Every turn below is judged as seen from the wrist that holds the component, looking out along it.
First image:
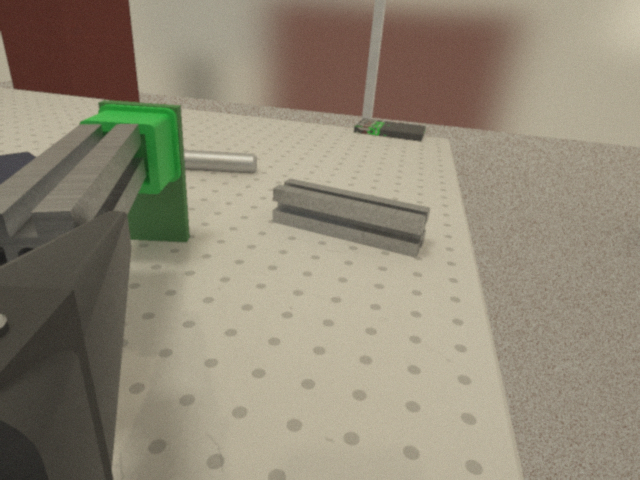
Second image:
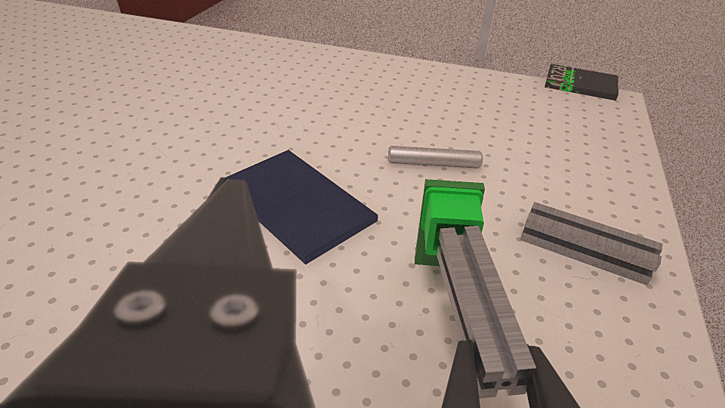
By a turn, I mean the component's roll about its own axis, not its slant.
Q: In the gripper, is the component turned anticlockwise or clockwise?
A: Anticlockwise
